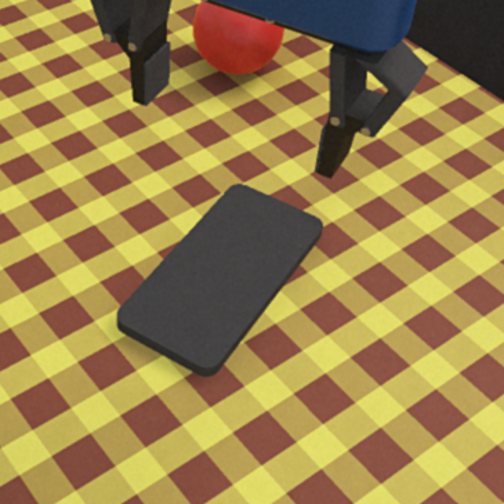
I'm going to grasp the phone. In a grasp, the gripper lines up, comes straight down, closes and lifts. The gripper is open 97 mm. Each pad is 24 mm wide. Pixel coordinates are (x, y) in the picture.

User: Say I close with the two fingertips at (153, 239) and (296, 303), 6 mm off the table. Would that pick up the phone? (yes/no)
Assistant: yes
